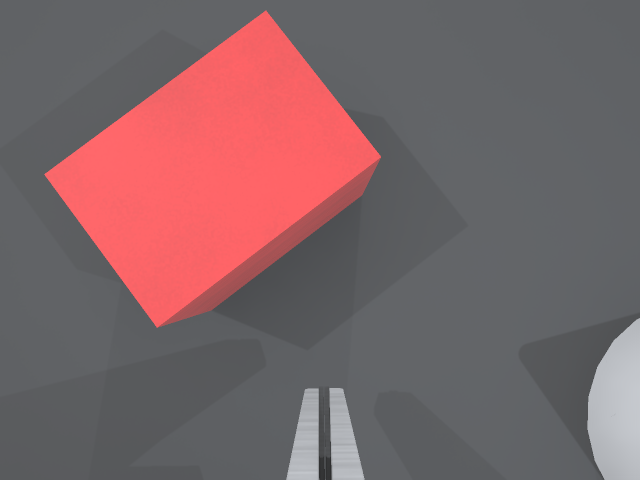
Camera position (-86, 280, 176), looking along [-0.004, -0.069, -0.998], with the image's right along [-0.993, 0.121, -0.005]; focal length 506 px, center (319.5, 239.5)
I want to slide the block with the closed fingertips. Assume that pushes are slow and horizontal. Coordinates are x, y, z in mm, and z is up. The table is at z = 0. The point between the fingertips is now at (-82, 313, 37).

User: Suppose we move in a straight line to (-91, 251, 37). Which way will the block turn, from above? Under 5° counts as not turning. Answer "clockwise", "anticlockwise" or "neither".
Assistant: anticlockwise

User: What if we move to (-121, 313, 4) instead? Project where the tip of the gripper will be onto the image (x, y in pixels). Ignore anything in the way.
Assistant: (437, 360)
